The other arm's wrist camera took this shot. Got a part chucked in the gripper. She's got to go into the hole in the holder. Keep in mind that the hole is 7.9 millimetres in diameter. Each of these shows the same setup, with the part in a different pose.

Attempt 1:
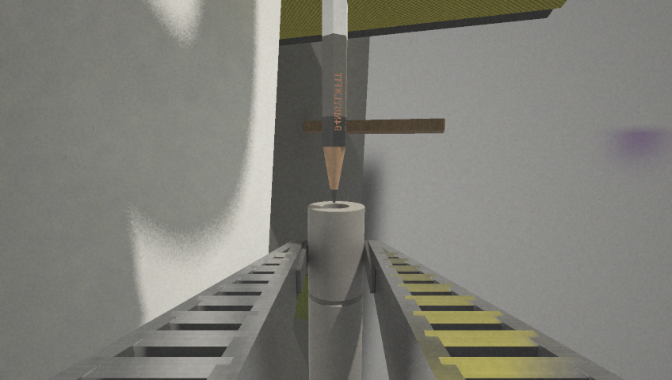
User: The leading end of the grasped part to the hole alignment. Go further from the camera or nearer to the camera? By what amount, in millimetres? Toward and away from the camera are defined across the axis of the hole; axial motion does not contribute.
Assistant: 4.0 mm further
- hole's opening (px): (336, 206)
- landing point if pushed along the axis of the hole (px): (333, 208)
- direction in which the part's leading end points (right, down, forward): [-0.01, 0.99, 0.14]

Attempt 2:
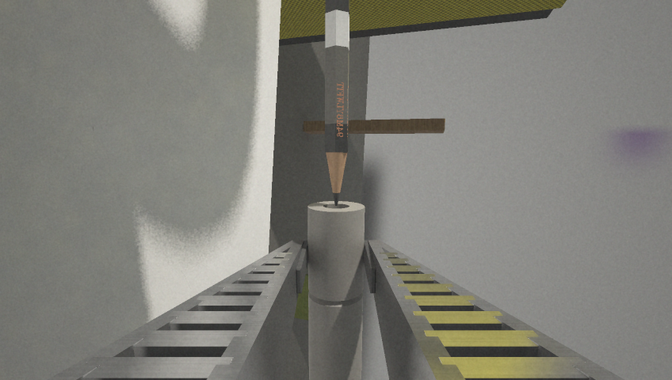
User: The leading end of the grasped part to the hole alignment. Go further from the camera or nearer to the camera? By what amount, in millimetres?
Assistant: 0.0 mm
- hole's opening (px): (336, 206)
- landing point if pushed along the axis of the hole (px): (336, 206)
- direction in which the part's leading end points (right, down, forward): [-0.01, 0.99, 0.14]

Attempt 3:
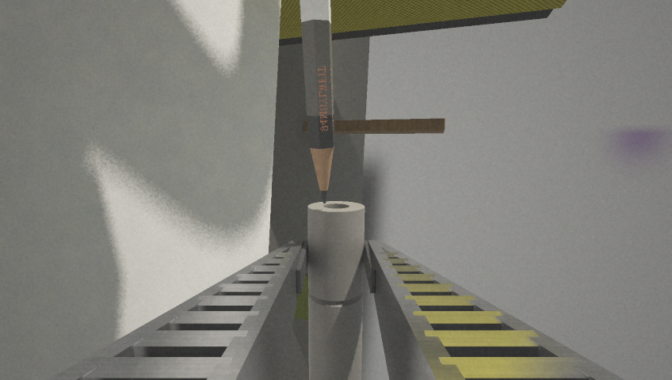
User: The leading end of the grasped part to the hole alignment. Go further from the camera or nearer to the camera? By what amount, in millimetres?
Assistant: 6.5 mm further
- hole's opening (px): (336, 206)
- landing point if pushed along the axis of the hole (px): (324, 210)
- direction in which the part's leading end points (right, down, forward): [0.03, 0.95, 0.31]

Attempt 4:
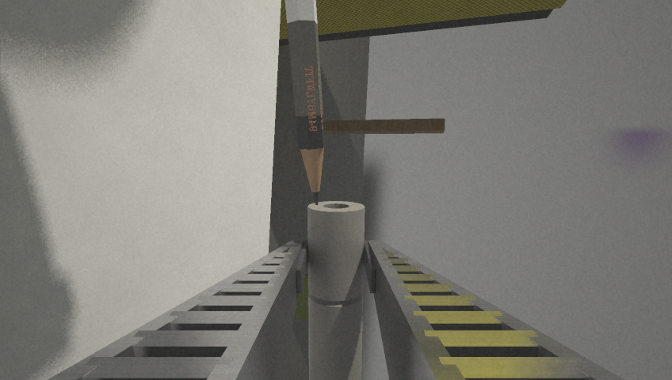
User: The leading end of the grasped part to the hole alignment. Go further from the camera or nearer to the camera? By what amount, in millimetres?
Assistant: 7.3 mm further
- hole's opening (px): (336, 206)
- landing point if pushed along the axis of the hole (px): (316, 211)
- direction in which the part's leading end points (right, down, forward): [0.05, 0.96, 0.29]

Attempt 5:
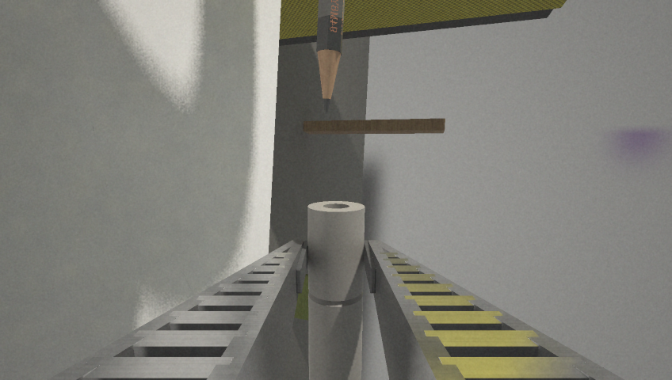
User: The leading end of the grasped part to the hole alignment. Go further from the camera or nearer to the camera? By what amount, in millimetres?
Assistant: 3.3 mm further
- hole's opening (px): (336, 206)
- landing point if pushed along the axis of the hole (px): (325, 208)
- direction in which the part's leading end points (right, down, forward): [-0.06, 0.98, 0.17]
